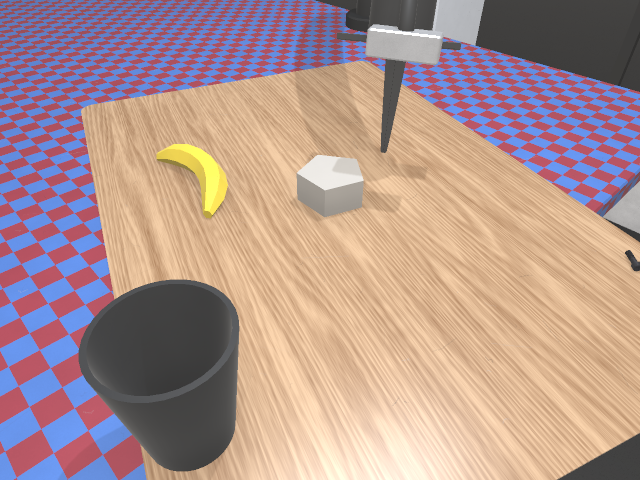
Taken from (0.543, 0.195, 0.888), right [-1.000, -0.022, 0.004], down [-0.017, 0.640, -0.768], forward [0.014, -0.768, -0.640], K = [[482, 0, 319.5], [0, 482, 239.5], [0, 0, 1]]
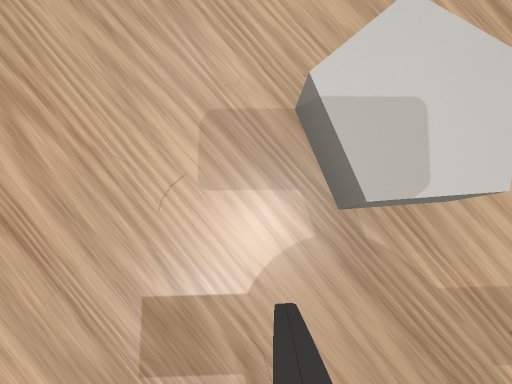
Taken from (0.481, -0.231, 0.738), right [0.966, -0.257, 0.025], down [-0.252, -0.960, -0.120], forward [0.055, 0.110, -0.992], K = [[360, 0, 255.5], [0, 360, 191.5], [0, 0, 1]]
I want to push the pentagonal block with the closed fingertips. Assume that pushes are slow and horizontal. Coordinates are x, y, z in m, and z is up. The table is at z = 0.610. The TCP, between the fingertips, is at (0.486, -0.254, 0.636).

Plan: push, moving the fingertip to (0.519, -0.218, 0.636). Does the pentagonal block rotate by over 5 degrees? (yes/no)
no
